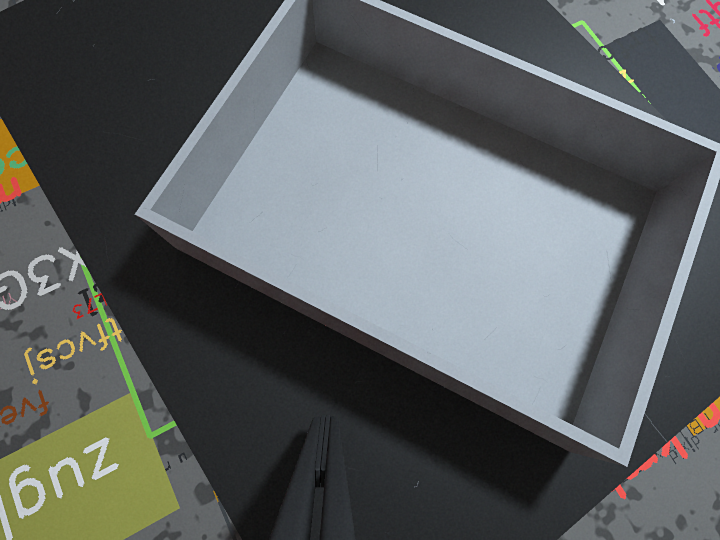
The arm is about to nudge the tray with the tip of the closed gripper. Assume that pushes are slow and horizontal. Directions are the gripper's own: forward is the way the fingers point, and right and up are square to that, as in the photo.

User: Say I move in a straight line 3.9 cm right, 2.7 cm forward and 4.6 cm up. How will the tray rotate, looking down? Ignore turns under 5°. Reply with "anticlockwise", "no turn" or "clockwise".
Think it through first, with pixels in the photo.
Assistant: The push goes from [325, 422] to [422, 286].
In the photo, it goes mostly up.
The center of mass is at [430, 208].
The push's line passes right of the center of mass.
Pushing up, right of the center of mass, turns it counterclockwise.
Answer: anticlockwise

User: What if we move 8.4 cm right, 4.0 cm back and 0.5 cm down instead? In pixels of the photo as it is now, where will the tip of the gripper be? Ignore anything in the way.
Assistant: [598, 513]
